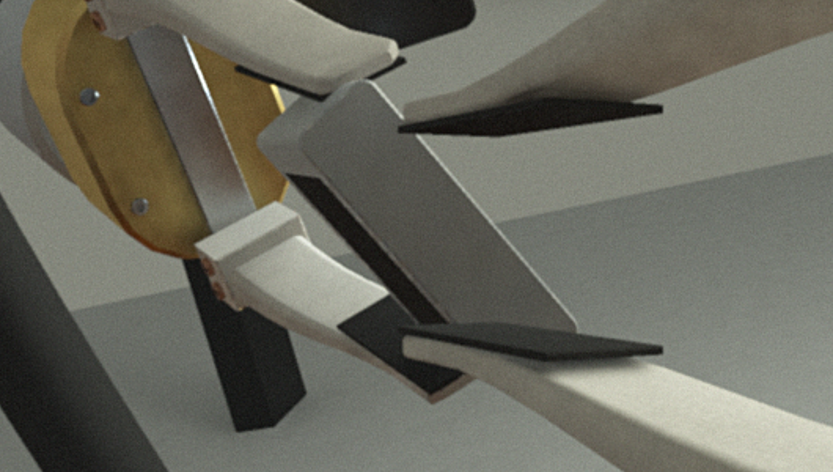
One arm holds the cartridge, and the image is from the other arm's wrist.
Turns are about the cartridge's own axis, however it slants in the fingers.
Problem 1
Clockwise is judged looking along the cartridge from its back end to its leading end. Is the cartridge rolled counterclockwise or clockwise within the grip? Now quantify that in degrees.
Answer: 18.1 deg clockwise

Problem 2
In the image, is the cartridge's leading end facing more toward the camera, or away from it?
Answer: Toward

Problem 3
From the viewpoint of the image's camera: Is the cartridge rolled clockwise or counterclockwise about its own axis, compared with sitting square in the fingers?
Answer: Counterclockwise
